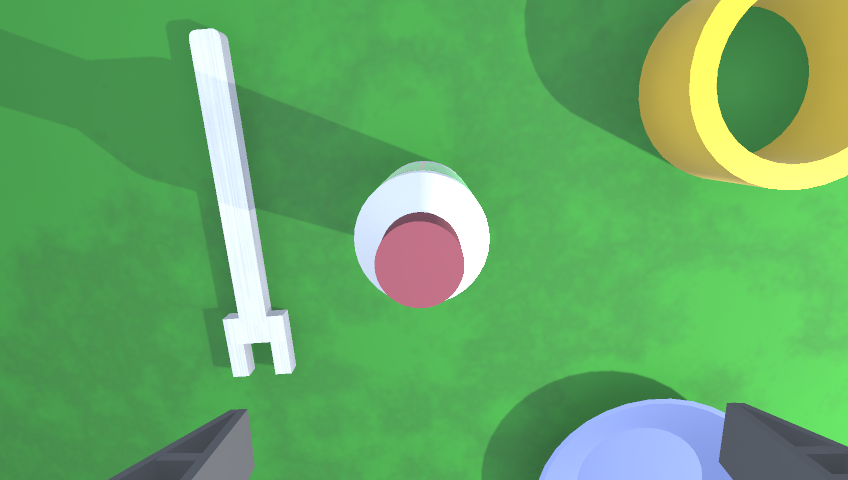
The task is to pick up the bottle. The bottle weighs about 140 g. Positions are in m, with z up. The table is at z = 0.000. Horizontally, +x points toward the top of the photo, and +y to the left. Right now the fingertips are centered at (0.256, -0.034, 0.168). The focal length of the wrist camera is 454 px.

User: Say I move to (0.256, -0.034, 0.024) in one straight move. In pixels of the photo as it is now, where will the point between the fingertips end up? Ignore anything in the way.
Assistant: (452, 256)

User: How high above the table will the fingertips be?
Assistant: 0.024 m

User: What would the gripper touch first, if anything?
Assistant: The bottle
